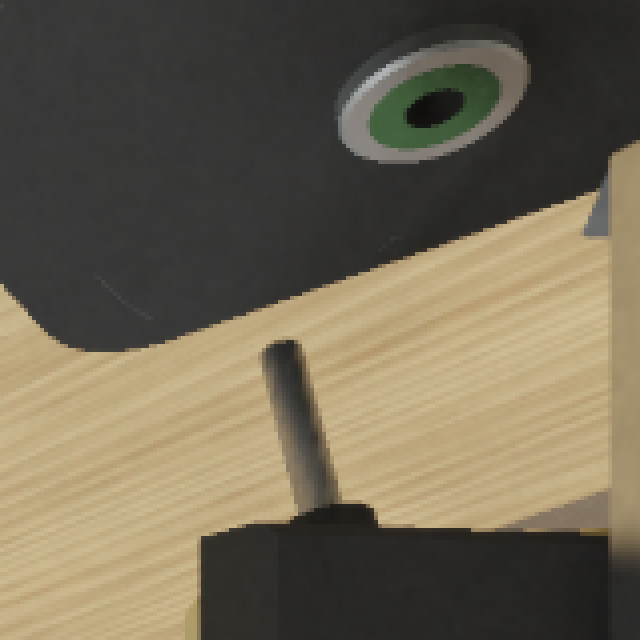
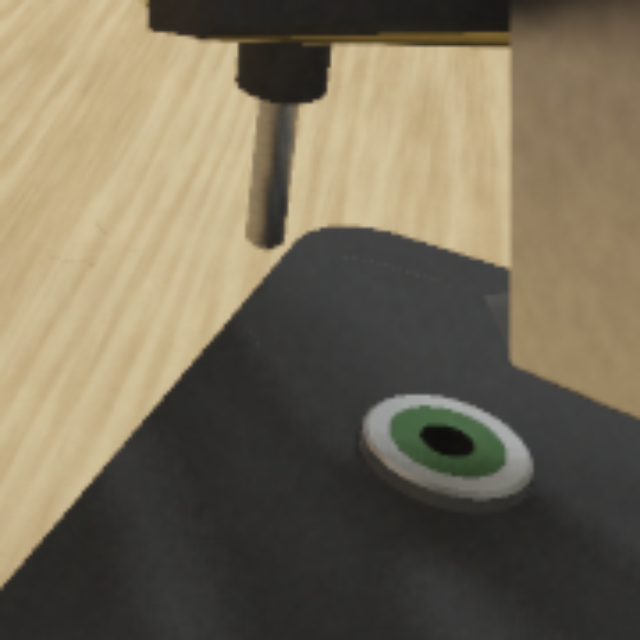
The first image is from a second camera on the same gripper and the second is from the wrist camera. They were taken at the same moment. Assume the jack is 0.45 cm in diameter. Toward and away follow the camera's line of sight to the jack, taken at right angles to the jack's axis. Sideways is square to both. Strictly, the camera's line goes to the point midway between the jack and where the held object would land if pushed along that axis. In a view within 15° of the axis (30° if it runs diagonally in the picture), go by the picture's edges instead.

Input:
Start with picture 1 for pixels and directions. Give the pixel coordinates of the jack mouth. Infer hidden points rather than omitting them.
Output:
(434, 108)

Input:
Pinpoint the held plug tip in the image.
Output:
(279, 346)

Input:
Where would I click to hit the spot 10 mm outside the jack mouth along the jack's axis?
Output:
(463, 222)

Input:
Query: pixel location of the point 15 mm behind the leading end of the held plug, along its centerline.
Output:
(316, 494)

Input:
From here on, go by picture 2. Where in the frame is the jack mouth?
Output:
(447, 440)

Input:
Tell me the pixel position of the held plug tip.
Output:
(264, 242)

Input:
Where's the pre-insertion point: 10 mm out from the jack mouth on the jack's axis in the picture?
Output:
(466, 340)

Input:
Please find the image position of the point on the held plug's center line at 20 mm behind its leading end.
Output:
(282, 66)

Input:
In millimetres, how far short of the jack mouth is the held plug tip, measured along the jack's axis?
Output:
2.2 mm

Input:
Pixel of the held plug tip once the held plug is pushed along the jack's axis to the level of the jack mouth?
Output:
(261, 261)

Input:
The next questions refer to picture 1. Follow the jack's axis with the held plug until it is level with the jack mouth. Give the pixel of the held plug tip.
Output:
(274, 325)

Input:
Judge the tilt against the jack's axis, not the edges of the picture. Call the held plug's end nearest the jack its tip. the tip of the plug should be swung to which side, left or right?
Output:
right

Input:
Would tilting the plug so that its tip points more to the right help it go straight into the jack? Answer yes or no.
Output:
yes

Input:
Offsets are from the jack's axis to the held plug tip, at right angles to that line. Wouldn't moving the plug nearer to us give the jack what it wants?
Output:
Yes

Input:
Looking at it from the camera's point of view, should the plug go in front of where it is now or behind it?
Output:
front

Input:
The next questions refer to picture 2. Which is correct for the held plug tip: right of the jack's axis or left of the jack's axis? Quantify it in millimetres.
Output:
Left, 18.8 mm

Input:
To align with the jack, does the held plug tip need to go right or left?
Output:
Right
